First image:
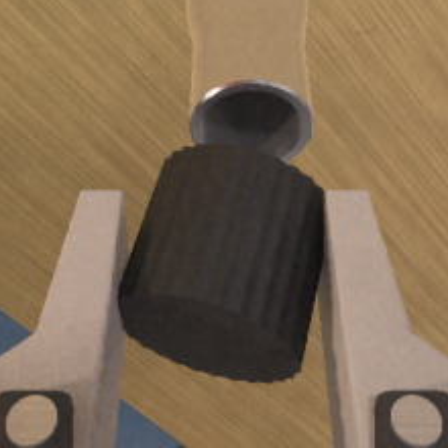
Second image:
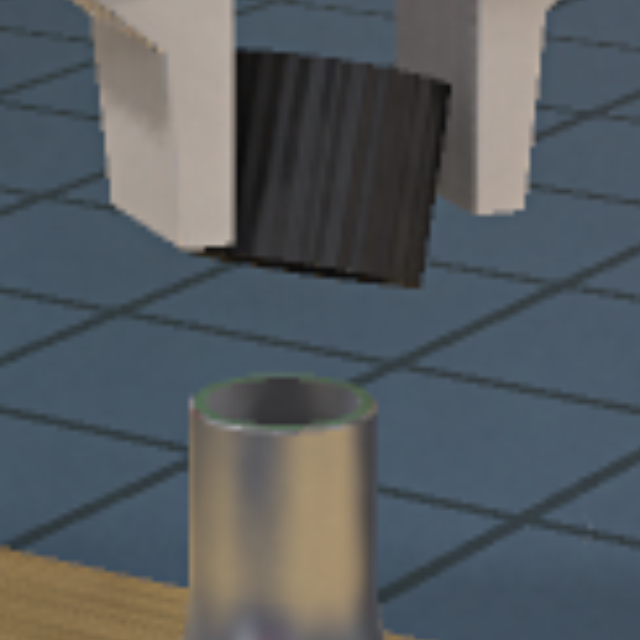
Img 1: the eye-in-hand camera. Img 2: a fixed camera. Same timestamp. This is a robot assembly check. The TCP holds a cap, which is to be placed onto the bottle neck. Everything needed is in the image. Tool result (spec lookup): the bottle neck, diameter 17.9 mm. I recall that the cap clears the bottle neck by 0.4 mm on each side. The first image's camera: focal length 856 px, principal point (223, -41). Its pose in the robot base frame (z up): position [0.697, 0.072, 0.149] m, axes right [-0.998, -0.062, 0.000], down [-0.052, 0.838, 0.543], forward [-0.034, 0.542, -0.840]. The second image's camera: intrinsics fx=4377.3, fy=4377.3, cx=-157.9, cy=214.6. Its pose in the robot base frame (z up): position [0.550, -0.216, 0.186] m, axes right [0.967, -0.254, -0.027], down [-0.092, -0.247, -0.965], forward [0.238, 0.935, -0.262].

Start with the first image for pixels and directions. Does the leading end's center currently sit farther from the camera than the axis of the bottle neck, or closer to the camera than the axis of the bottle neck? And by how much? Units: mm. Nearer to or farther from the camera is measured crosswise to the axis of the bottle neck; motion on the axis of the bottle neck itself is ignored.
closer, 2 mm
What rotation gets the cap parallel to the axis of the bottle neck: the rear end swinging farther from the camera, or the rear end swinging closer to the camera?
closer
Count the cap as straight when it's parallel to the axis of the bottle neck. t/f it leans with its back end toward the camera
false
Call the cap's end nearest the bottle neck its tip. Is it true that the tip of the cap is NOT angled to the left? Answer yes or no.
yes
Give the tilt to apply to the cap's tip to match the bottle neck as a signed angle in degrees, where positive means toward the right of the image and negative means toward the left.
-16°
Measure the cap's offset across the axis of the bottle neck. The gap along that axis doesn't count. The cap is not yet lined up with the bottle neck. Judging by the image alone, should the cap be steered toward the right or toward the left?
Toward the right
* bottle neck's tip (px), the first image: (251, 128)
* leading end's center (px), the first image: (245, 193)
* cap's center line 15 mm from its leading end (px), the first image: (213, 306)
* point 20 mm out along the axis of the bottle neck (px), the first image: (256, 243)
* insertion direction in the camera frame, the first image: [0.00, -0.54, 0.84]
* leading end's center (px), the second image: (300, 268)
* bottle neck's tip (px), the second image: (283, 401)
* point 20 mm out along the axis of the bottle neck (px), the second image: (283, 198)
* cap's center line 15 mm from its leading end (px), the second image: (324, 111)
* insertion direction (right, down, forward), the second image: [0.03, 0.96, 0.26]
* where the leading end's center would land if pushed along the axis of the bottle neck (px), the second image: (300, 404)
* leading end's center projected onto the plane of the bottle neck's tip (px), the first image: (243, 121)
